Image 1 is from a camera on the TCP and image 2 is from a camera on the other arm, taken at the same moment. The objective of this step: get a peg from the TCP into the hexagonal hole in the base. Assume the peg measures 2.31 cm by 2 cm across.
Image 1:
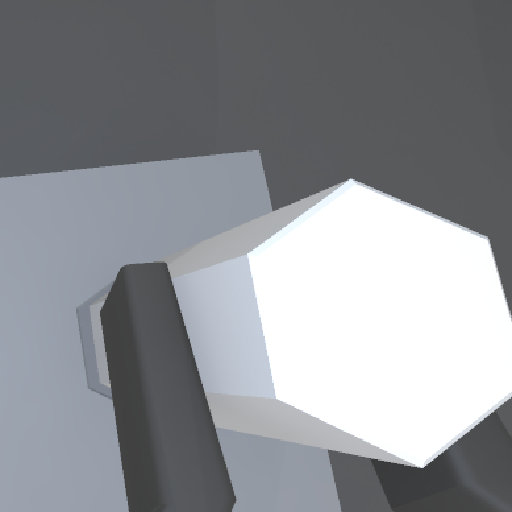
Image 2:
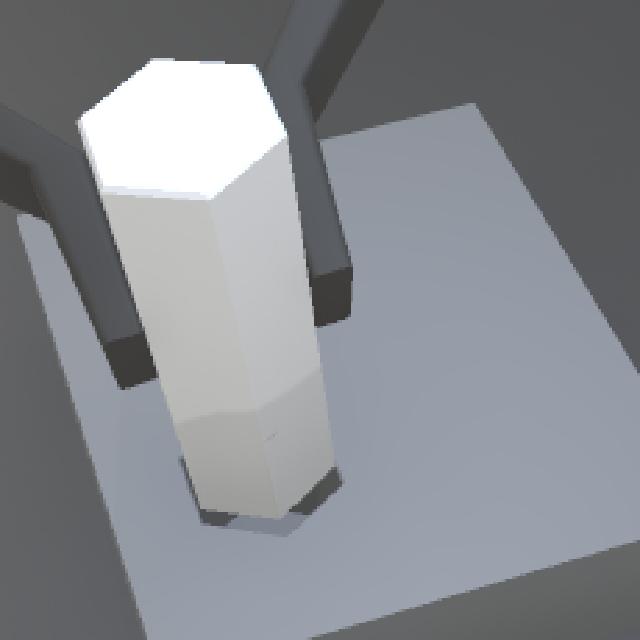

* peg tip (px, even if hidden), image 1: [157, 339]
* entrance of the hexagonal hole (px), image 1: [150, 341]
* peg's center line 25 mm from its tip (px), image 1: [223, 332]
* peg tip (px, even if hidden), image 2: [257, 458]
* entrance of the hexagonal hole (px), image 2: [260, 470]
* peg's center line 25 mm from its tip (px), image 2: [229, 339]
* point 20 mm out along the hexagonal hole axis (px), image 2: [251, 376]
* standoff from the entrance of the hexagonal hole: 3.2 mm
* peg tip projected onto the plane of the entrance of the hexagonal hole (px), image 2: [258, 472]
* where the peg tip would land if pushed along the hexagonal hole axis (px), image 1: [152, 339]
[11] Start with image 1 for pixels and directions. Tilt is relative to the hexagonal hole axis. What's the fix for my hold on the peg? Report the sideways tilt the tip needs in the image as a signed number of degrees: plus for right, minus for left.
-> 5°
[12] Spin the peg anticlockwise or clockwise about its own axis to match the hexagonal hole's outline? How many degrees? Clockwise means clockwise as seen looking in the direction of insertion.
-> anticlockwise, 1 degree
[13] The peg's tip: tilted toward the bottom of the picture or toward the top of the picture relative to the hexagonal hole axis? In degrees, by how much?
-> down, 1 degree
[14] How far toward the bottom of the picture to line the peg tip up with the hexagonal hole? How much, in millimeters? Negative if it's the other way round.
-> +0.3
